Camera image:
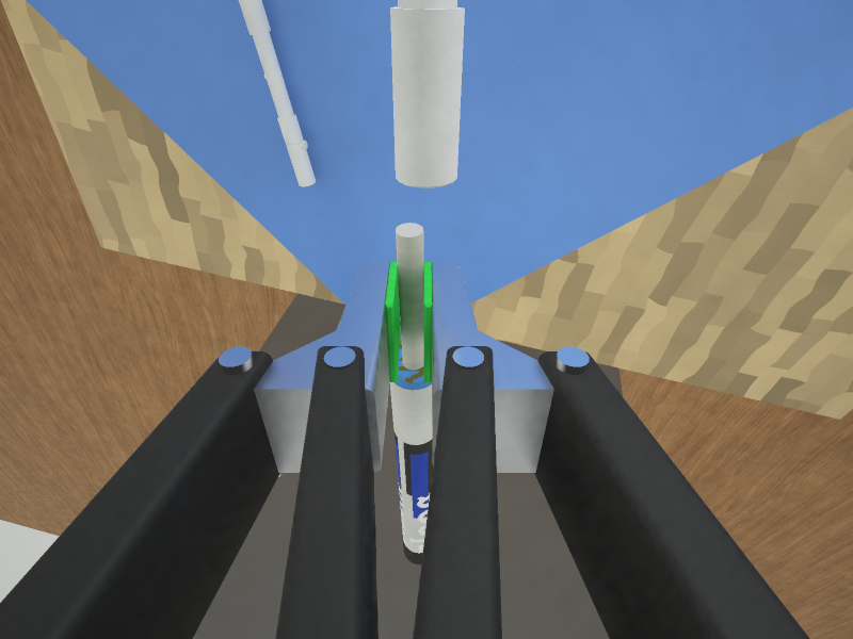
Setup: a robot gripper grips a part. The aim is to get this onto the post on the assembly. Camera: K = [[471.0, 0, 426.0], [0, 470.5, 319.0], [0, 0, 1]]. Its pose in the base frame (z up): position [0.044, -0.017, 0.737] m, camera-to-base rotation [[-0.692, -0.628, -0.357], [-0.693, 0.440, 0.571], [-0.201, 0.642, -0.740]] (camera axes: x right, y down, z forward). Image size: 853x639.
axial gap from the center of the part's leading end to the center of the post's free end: 12.2 mm

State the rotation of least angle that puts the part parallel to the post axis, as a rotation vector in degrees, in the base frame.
[-4, -4, -1]

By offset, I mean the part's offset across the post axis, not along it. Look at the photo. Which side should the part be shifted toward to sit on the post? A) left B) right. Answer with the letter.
A

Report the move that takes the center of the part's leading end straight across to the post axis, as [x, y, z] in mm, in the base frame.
[2.8, 2.8, -2.7]
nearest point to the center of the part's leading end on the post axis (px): (407, 169)
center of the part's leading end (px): (426, 178)
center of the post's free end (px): (409, 229)
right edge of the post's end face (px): (423, 229)
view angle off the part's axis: 72°
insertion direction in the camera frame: [0.01, 0.75, 0.66]

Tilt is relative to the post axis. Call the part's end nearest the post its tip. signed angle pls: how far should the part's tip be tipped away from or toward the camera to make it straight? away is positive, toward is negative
+6°

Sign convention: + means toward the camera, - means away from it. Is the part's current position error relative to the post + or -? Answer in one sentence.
The error is +.
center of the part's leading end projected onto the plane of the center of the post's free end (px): (426, 239)
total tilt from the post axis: 6°
